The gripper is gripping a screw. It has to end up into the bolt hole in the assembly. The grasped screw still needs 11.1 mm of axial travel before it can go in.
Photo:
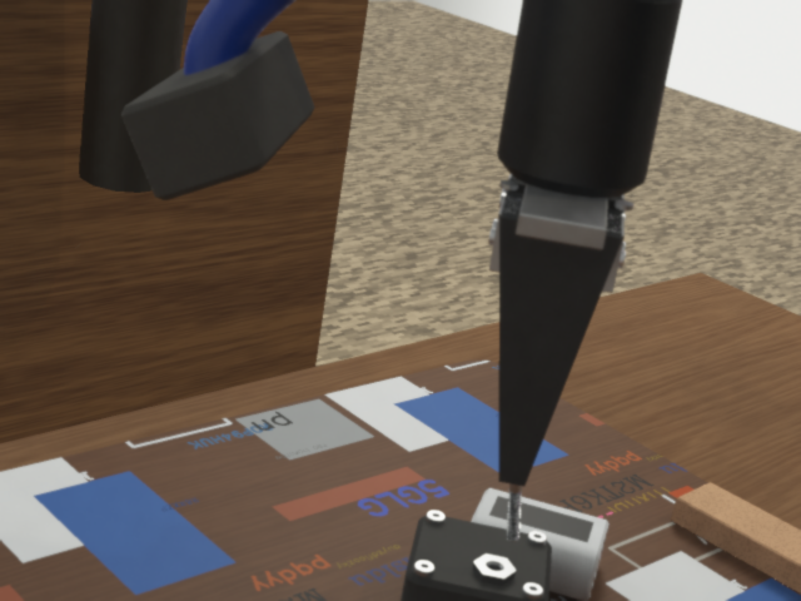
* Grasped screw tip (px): (512, 538)
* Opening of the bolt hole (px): (494, 565)
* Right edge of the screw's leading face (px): (519, 539)
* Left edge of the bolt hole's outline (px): (487, 564)
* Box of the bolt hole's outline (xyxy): [487, 561, 502, 570]
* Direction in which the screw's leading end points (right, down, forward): [-0.01, 0.93, 0.36]
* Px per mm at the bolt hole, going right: 3.2
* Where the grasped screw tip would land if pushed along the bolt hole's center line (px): (506, 568)

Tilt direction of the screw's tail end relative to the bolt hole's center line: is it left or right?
Left

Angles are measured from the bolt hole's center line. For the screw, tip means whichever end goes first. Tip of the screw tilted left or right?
Right
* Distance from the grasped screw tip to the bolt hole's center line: 3.7 mm
